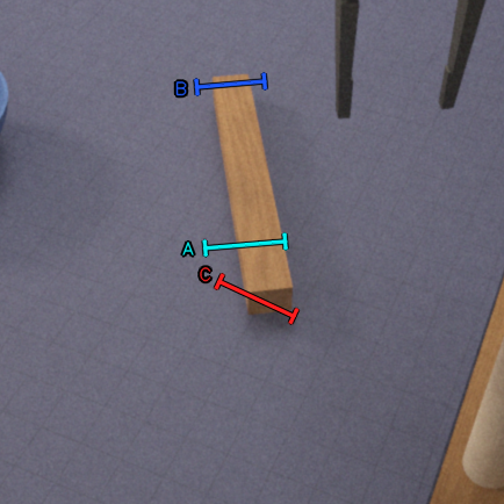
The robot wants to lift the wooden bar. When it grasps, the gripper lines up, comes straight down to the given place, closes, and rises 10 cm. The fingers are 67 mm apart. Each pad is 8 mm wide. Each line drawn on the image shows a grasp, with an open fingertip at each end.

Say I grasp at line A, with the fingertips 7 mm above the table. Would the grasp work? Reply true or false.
true
